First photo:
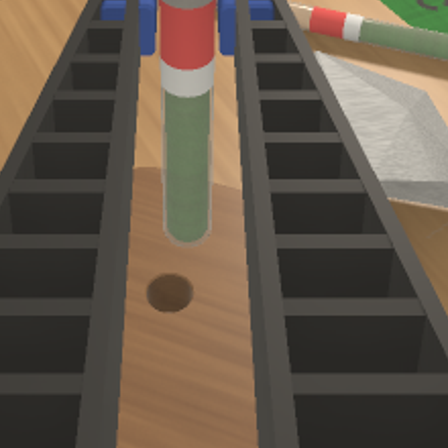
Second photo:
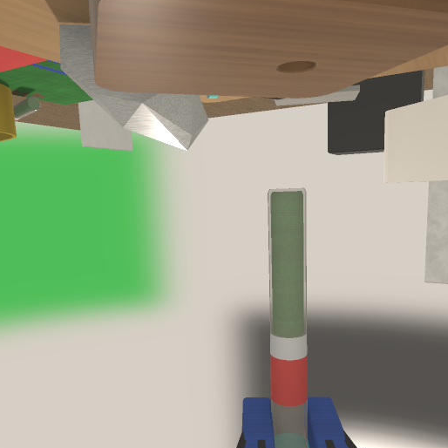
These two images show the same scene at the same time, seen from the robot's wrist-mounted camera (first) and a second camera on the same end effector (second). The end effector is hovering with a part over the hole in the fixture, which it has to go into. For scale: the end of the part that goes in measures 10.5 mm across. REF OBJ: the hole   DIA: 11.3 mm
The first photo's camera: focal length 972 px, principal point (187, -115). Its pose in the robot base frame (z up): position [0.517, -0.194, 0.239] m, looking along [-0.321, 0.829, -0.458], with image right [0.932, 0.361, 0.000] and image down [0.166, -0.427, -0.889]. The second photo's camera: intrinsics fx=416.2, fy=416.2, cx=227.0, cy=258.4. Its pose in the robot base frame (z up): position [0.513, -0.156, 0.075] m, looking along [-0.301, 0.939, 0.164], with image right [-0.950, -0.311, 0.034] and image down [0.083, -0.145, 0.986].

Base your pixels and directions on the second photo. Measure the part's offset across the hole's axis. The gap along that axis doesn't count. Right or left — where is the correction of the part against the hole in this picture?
Right
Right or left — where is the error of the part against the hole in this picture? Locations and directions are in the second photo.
Left
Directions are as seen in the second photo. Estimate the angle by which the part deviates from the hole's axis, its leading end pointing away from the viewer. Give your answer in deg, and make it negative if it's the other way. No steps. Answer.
0
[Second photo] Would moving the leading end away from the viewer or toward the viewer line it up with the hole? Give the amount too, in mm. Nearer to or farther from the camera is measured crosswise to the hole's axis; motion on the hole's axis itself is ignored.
13.2 mm away
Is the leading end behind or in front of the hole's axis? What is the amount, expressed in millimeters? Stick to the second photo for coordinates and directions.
13.2 mm in front
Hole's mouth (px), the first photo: (169, 292)
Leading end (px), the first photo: (187, 230)
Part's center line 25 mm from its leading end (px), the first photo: (187, 141)
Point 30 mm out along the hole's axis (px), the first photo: (168, 201)
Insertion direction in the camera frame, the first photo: [0.00, 0.89, 0.46]
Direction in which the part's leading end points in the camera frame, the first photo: [0.00, 0.89, 0.46]
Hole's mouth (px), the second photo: (296, 67)
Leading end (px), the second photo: (286, 188)
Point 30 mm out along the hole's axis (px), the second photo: (297, 172)
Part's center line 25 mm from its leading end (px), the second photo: (287, 277)
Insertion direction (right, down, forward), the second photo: [-0.03, -0.99, -0.16]
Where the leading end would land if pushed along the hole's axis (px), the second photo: (285, 54)
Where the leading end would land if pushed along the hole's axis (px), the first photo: (187, 337)
